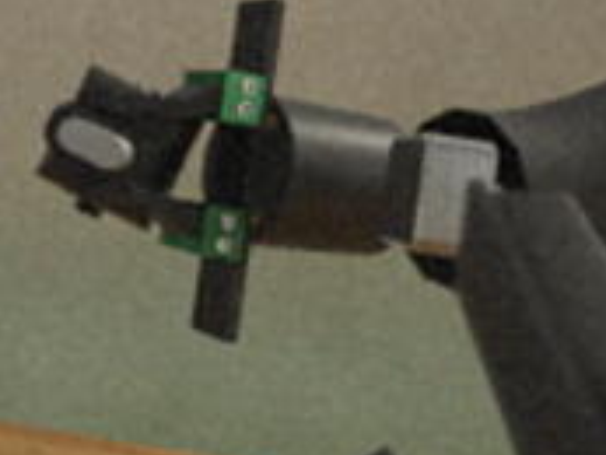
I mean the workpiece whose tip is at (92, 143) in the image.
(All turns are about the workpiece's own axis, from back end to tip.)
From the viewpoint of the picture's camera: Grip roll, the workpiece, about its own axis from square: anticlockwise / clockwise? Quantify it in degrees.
19° clockwise
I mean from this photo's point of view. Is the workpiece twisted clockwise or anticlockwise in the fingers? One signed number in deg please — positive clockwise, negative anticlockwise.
19
